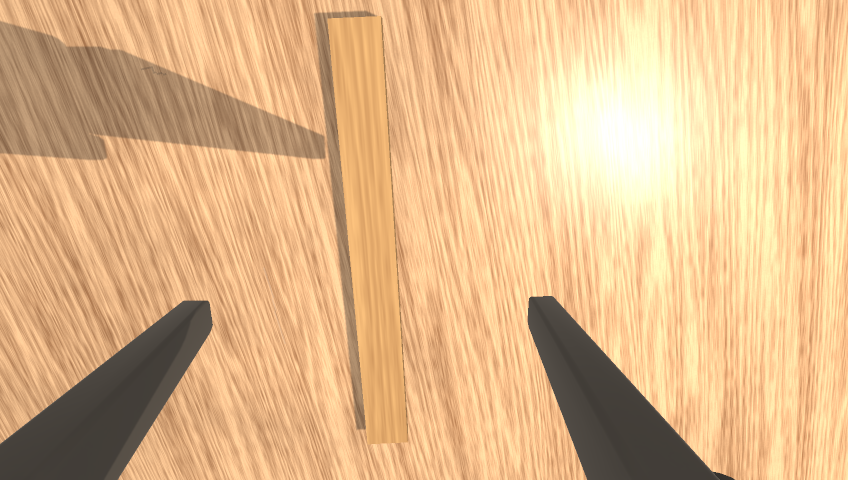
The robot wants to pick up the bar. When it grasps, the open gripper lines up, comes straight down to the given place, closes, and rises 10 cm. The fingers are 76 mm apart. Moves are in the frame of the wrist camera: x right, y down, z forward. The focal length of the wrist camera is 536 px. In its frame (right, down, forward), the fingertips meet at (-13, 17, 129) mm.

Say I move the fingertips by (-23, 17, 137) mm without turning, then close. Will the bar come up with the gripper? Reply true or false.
true
